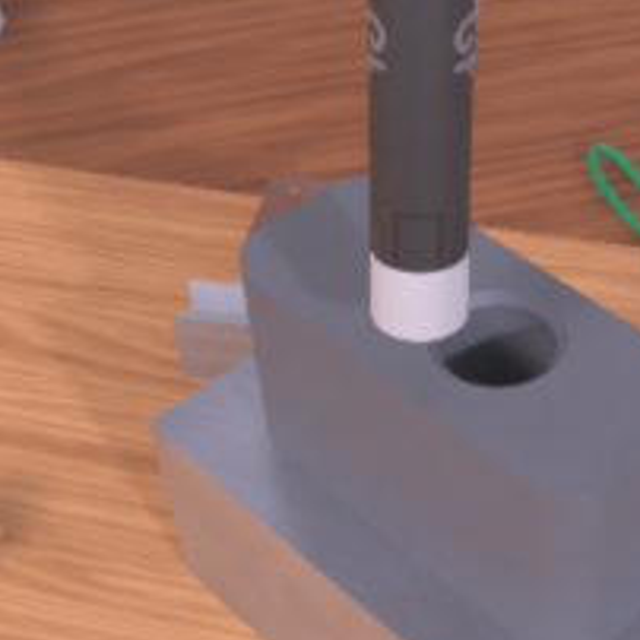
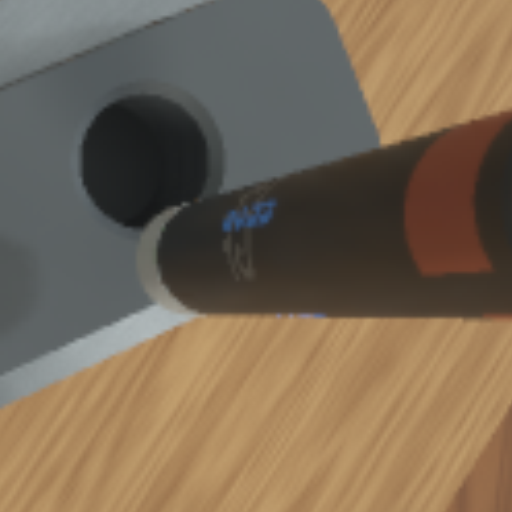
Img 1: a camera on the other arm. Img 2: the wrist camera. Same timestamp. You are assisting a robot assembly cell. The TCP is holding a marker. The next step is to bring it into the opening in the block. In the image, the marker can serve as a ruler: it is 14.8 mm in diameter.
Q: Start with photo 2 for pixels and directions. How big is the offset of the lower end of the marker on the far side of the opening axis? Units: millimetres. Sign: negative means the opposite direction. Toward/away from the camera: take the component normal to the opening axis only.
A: 2.3

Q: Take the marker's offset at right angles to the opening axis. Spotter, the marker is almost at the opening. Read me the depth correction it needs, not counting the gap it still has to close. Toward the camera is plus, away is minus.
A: +2.3 mm

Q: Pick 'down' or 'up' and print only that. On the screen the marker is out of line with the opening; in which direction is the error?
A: down

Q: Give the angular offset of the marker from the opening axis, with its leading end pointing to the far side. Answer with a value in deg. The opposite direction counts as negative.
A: 5

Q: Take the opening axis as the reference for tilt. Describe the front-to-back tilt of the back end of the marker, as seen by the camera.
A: Leaning toward the camera

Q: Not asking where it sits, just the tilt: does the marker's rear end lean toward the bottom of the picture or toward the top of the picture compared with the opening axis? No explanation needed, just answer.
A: up

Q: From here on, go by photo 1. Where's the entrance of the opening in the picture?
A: (497, 337)

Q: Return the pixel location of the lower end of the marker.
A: (419, 316)

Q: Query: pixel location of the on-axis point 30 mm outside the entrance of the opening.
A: (495, 190)

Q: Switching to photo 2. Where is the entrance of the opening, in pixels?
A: (148, 161)

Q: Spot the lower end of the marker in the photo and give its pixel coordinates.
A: (188, 260)

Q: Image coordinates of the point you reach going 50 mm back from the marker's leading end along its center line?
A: (314, 243)

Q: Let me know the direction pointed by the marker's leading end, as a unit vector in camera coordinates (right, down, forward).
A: [-0.11, 0.07, 0.99]

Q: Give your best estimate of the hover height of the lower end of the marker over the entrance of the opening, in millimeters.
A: 11.1 mm

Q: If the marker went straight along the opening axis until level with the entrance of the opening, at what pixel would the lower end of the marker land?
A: (161, 256)

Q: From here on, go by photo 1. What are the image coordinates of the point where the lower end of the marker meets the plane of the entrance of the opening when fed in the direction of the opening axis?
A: (422, 367)

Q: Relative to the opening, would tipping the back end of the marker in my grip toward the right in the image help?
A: No

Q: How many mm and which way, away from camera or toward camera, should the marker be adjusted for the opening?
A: 6.5 mm away from the camera.

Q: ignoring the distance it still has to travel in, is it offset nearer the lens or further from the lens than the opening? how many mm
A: nearer the lens, 6.5 mm
